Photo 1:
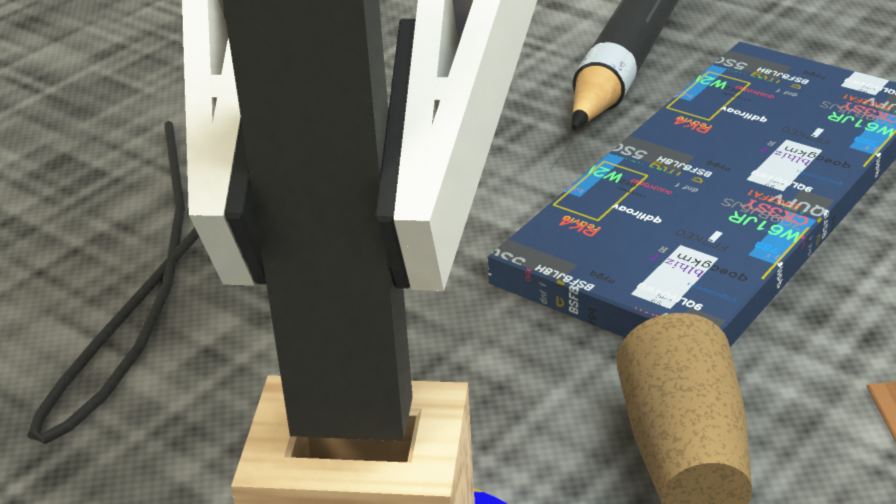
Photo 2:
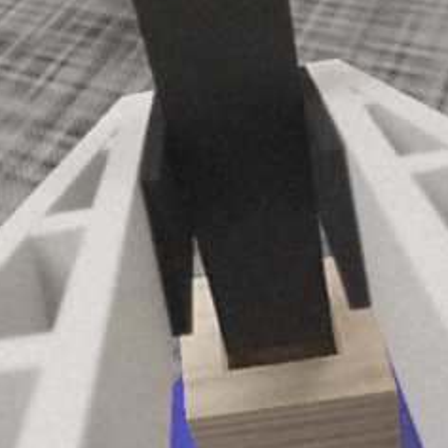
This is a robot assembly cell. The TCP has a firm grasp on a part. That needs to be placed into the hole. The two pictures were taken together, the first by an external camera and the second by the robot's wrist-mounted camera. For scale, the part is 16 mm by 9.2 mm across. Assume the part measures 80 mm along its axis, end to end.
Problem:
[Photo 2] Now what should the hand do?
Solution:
It's lined up and straight, so push it straight in.
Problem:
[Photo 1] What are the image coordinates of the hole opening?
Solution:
x=354, y=432
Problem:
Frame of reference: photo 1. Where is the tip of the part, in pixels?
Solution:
x=352, y=418
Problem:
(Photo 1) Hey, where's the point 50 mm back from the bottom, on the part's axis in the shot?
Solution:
x=315, y=108
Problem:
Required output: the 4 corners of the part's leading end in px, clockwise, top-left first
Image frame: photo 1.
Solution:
x=302, y=394, x=412, y=398, x=404, y=442, x=290, y=438
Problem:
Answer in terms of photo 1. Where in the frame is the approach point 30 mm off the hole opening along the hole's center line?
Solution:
x=333, y=261
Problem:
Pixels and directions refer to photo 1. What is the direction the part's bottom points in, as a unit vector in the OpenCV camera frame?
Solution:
[0.05, 0.81, 0.58]
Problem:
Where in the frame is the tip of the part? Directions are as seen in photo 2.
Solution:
x=275, y=320
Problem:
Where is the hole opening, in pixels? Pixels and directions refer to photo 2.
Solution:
x=277, y=330
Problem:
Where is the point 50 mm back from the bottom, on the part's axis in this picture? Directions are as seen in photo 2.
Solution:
x=226, y=74
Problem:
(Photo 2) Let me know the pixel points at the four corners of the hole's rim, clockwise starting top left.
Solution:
x=220, y=311, x=324, y=295, x=338, y=352, x=227, y=368
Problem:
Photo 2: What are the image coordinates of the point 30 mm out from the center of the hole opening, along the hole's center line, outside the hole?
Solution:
x=251, y=201
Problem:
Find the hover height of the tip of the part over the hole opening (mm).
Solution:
3 mm
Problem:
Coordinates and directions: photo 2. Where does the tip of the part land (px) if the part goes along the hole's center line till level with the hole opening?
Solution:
x=277, y=330
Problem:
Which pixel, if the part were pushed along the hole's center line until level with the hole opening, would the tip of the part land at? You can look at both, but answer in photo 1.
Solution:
x=354, y=432
